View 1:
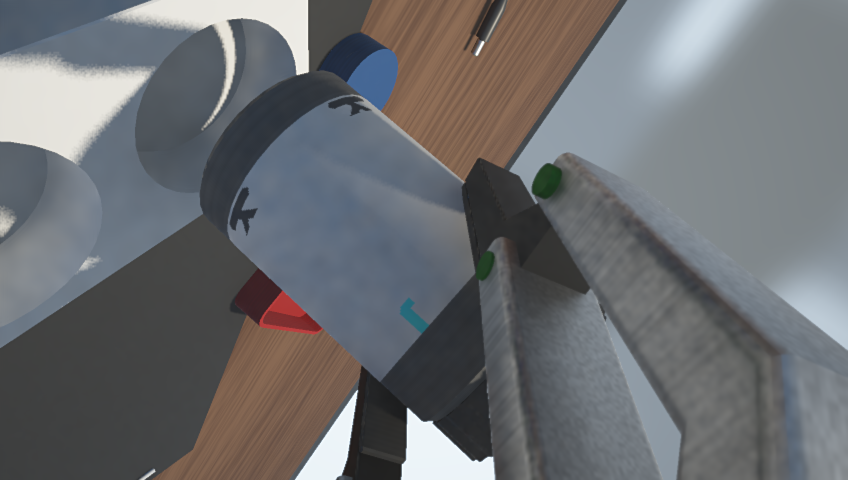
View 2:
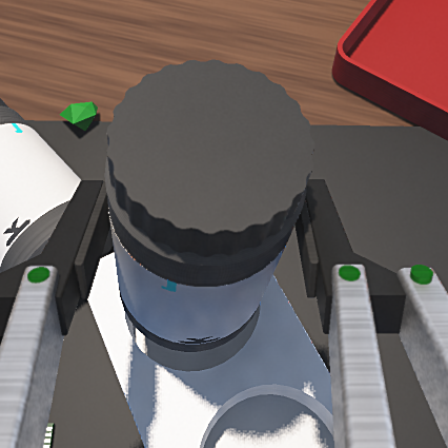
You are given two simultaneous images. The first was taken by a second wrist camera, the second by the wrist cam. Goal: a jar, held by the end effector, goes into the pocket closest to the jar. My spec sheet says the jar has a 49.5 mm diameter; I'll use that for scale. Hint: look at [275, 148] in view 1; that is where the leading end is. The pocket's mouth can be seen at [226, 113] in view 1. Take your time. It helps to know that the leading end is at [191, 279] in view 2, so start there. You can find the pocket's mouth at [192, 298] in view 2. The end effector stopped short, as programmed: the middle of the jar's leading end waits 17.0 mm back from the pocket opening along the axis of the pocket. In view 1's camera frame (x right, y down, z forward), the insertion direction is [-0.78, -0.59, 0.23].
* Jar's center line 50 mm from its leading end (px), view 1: [418, 276]
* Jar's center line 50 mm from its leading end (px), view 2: [201, 213]
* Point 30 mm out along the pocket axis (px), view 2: [187, 271]
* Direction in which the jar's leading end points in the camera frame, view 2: [-0.11, 0.57, 0.81]
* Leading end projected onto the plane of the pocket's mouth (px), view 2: [193, 294]
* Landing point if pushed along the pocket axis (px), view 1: [230, 114]

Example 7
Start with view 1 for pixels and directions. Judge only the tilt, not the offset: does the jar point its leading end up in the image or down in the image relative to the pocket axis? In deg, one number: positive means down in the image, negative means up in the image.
-4

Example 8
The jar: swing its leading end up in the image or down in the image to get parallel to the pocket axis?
Down

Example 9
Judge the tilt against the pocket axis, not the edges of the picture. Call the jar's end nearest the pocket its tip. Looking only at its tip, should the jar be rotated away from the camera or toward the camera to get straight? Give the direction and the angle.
Away from the camera, 6°

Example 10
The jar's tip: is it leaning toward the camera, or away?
toward

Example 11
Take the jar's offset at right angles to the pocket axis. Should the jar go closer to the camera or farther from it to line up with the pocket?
Closer

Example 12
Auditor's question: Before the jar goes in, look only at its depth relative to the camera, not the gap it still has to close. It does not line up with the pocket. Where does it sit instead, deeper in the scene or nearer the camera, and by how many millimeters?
Deeper in the scene, 1.5 mm

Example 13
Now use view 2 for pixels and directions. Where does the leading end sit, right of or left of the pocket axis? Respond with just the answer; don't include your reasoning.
Right
